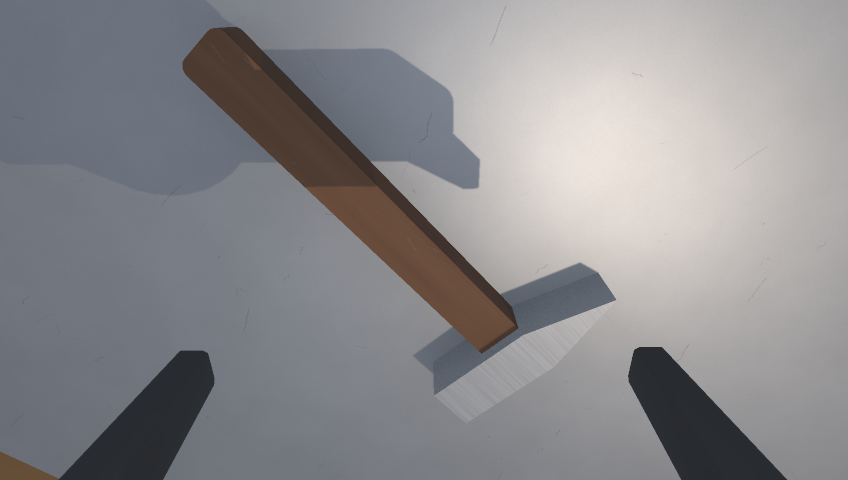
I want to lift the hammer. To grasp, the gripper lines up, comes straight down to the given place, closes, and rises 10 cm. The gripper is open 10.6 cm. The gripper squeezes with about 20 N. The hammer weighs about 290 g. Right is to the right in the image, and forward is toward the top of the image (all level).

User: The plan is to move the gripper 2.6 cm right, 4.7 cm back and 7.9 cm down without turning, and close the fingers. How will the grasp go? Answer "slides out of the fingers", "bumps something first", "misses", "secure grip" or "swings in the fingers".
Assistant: secure grip
